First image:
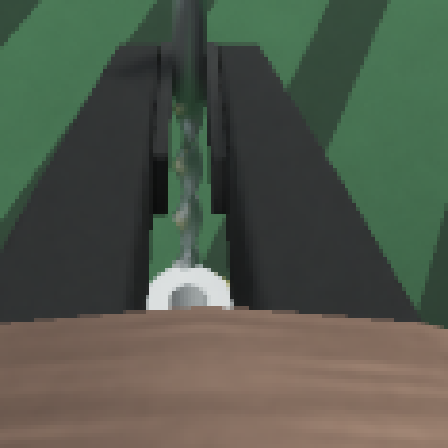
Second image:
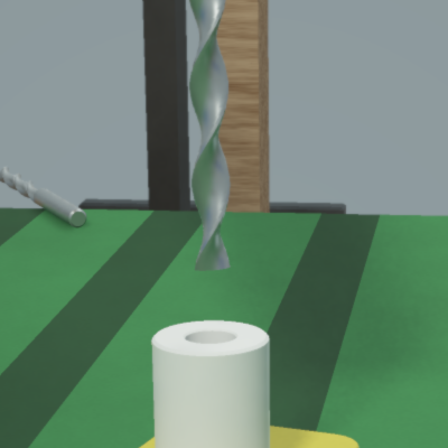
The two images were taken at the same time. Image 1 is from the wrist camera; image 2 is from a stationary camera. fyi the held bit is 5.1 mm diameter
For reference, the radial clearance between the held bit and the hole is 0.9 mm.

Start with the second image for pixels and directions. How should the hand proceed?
It's lined up and straight, so push it straight in.
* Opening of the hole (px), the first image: [188, 301]
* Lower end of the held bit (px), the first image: [187, 263]
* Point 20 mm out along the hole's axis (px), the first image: [189, 227]
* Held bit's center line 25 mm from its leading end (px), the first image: [188, 164]
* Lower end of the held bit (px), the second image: [212, 268]
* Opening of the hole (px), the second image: [210, 336]
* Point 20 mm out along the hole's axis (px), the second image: [207, 190]
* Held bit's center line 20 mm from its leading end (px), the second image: [209, 118]
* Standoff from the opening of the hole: 10 mm
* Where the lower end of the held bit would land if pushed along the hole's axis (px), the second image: [213, 337]
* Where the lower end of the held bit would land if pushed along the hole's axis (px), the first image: [186, 298]
